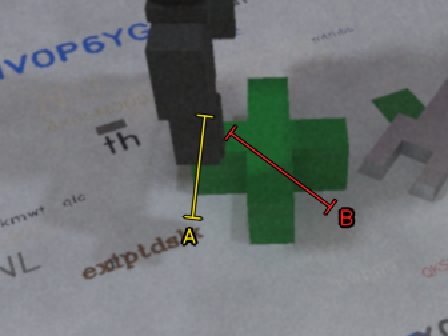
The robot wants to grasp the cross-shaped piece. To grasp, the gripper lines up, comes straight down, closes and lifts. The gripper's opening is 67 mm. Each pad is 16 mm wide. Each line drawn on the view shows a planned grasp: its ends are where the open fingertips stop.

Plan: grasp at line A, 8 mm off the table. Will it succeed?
Yes.
